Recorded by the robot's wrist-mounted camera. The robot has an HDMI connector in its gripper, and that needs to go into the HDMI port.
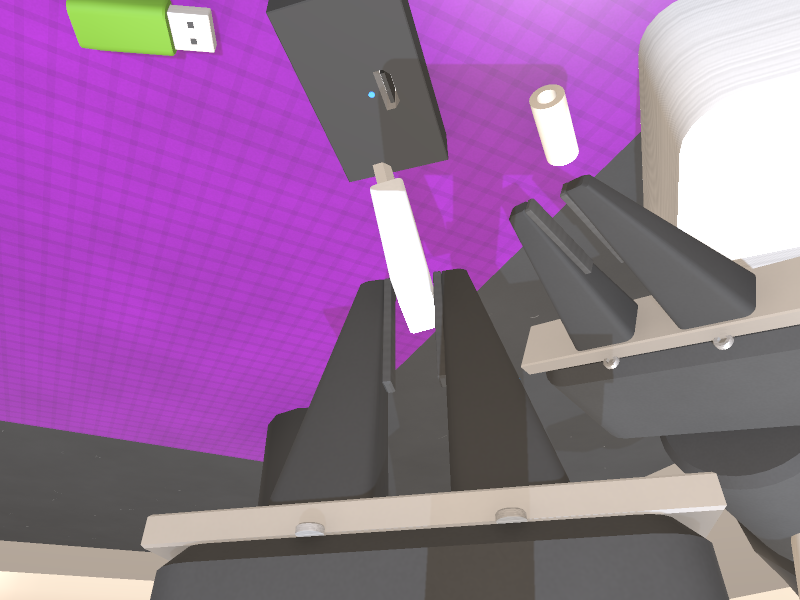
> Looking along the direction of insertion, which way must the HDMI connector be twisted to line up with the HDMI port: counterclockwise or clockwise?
counterclockwise

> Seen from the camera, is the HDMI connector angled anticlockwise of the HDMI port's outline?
No

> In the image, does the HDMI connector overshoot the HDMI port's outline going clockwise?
Yes.

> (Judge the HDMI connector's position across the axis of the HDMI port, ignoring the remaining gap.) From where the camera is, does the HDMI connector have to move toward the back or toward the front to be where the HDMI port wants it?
back

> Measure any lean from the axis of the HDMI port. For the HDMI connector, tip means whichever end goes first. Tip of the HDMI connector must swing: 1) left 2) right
2

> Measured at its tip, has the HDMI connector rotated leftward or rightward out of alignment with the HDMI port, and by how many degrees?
Leftward, 10°
